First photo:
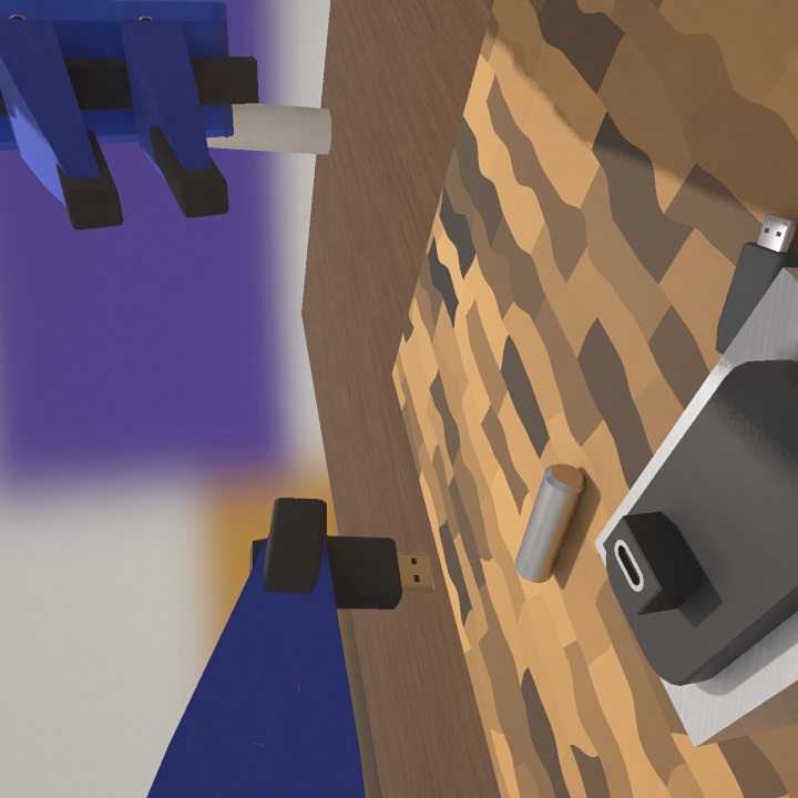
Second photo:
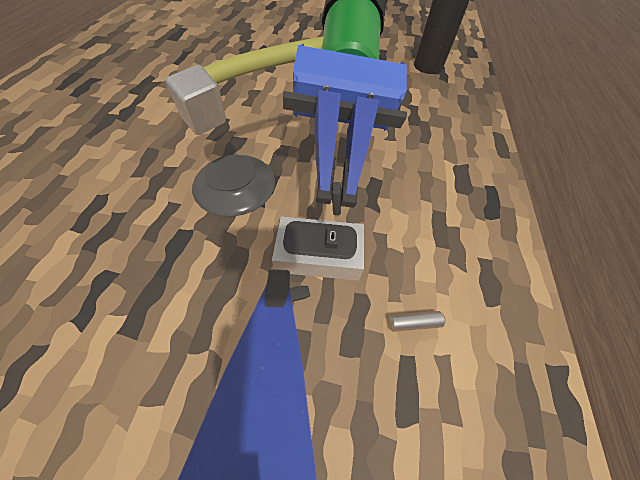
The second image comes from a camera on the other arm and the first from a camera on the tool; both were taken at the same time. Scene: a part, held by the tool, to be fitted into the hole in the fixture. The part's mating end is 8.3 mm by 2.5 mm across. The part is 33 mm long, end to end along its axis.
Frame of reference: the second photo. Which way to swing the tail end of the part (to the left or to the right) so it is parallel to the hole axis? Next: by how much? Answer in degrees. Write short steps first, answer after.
Tip at (337, 213)
30 mm back along its center line: (336, 190)
If it were straight, that would be at (341, 187)
The difference has a component of 4.5 px to the left
At about 1.44 px/mm, that's 4.5 / 1.44 = 3.1 mm
Its tail end leans asin(3.1 / 30) = 6° that way, so its tip points to the right
Final answer: Right, 6°
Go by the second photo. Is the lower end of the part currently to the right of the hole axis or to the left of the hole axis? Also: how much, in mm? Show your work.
Tip at (337, 213), hole at (332, 235)
Gap along the axis ≈ 41.3 mm
Pushed straight in, it lands at (332, 239)
Its miss has a component of 0.7 px to the right
Scale that way ≈ 1.06 px/mm
Offset = 0.7 / 1.06 = 0.7 mm
Final answer: Right, 0.7 mm
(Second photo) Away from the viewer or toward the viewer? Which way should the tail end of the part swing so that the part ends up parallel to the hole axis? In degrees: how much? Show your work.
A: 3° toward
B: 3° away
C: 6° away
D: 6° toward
If it were straight, the part would be seen about 37° from end-on
It's seen about 31° from end-on
Its tail end leans 37 - 31 = 6° toward the viewer, so its tip points away from the viewer
Final answer: C
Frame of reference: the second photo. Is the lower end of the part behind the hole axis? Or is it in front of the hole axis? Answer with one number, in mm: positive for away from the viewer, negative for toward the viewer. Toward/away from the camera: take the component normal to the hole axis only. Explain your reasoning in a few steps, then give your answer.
The second photo: tip at (337, 213), hole at (332, 235)
The first photo: tip at (429, 573), hole at (628, 565)
Let g be the gap along the axis, d the offset away from the second photo's camera, and s the offset to the right in the second photo
s ≈ 0.7 mm
In the second photo it looks 18.2 mm out along the axis: 0.53 g + 0.85 d = 18.2
In the first photo it looks 35.8 mm out along the axis: 0.84 g - 0.2 d + 0.51 s = 35.8
Solving: g = 41.2 mm, d = -4.3 mm
Final answer: -4.3
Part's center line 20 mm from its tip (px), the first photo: (326, 571)
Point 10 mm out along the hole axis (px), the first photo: (585, 571)
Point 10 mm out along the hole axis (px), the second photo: (333, 229)
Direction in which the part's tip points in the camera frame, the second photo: [0.08, 0.44, 0.90]
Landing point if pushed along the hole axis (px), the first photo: (618, 548)
